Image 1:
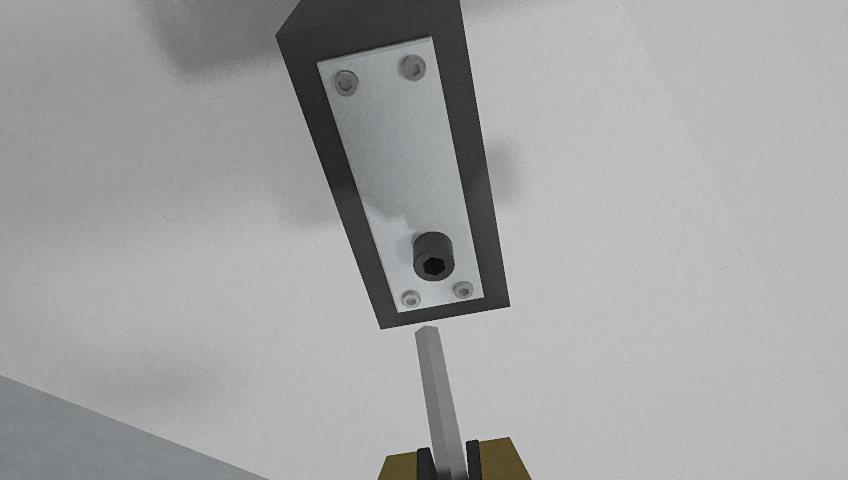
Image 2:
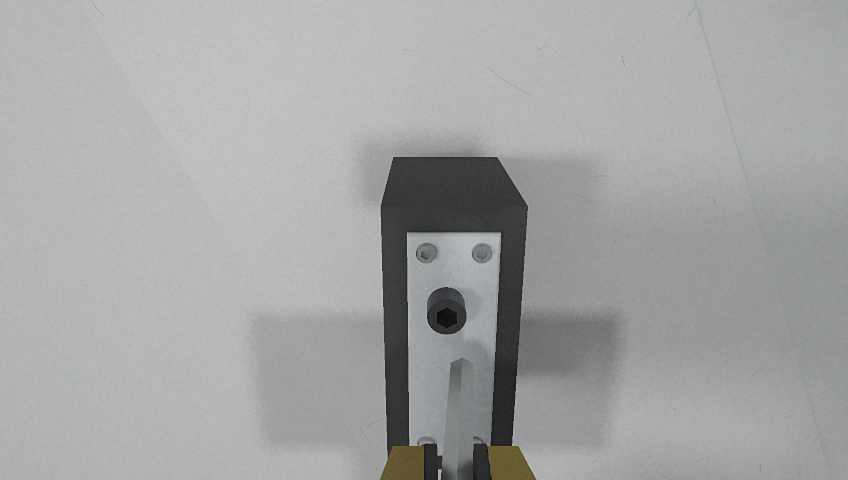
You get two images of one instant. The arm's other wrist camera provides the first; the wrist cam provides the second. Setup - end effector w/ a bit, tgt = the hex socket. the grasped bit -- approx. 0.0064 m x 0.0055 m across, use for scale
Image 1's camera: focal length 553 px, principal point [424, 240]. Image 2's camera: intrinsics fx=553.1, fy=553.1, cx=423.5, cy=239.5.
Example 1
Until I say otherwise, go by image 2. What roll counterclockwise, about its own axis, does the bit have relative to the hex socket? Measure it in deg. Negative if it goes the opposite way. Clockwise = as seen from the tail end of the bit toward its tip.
0

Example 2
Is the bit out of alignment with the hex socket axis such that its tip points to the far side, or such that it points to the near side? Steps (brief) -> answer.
Tip at [462, 368]
30 mm back along its center line: [458, 445]
If it were straight, that would be at [472, 456]
The difference has a component of 10.7 px to the near side
At about 4.24 px/mm, that's 10.7 / 4.24 = 2.5 mm
Its tail end leans asin(2.5 / 30) = 5° that way, so its tip points to the far side
So: Far side

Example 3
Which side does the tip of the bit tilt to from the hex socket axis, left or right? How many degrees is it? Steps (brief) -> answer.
Tip at [462, 368]
30 mm back along its center line: [458, 445]
If it were straight, that would be at [472, 456]
The difference has a component of 12.5 px left
At about 5.25 px/mm, that's 12.5 / 5.25 = 2.4 mm
Its tail end leans asin(2.4 / 30) = 5° that way, so its tip points right
So: 5° right

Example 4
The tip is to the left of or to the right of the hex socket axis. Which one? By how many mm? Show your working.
Tip at [462, 368], hex socket at [446, 317]
Gap along the axis ≈ 25.2 mm
Pushed straight in, it lands at [456, 319]
Its miss has a component of 9.2 px right
Scale that way ≈ 3.51 px/mm
Offset = 9.2 / 3.51 = 2.6 mm
So: 2.6 mm right
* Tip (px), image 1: [427, 333]
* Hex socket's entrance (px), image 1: [434, 266]
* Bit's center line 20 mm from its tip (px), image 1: [440, 405]
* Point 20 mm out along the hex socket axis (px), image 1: [437, 316]
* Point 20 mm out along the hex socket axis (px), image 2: [450, 355]
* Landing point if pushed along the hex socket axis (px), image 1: [424, 267]
